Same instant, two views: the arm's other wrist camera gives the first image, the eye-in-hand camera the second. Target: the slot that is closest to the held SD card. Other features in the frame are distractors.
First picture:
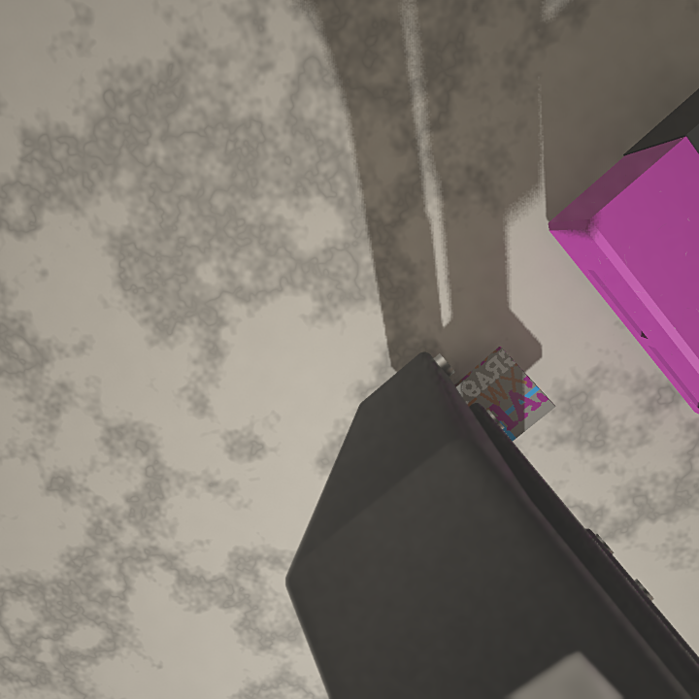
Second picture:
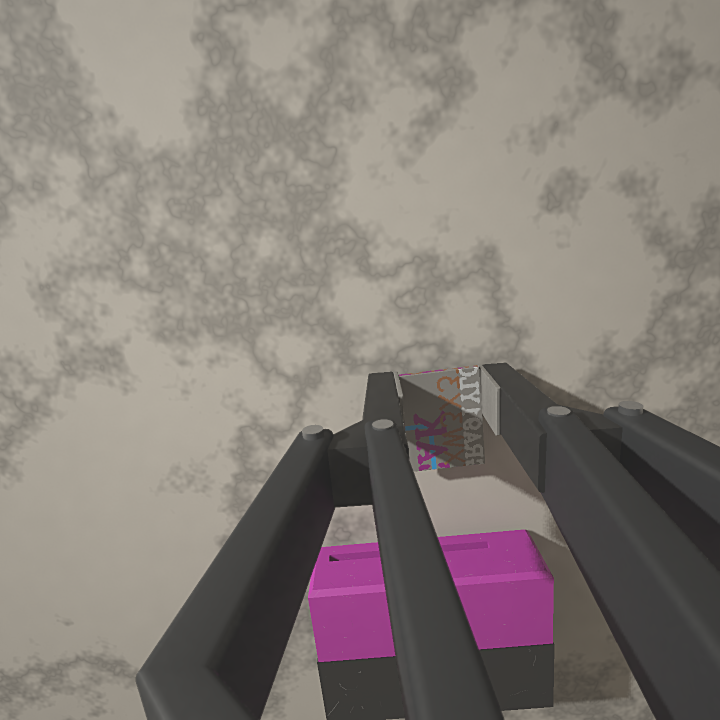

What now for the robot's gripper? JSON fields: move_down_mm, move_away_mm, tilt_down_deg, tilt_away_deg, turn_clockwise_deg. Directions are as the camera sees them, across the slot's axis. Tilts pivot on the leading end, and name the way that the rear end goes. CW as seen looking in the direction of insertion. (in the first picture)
{"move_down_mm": 0.2, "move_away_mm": -0.4, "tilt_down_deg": -1, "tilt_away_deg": -2, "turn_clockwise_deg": 0}
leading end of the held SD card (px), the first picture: (528, 376)
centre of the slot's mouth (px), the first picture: (618, 304)
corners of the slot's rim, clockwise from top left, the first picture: (587, 269), (593, 270), (648, 339), (640, 336)
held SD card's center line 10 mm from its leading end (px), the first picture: (500, 399)
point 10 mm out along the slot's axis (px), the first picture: (587, 329)
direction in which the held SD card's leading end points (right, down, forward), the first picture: [0.72, -0.67, -0.19]
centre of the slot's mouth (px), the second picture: (451, 547)
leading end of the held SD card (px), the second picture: (446, 466)
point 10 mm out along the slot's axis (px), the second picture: (449, 522)
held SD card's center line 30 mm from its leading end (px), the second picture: (438, 376)
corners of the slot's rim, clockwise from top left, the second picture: (413, 547), (487, 541), (490, 547), (414, 554)
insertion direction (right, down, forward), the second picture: [0.10, 0.96, 0.28]
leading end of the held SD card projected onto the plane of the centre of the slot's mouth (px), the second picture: (451, 546)
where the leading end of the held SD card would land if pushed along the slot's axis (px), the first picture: (617, 304)
